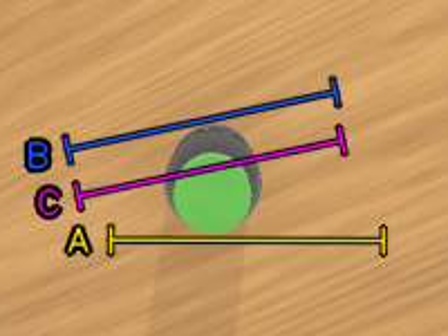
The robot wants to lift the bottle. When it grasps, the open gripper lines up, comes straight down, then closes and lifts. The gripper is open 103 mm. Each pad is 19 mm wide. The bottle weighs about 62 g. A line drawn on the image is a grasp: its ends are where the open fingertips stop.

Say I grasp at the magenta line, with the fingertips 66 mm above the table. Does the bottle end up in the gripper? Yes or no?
Yes
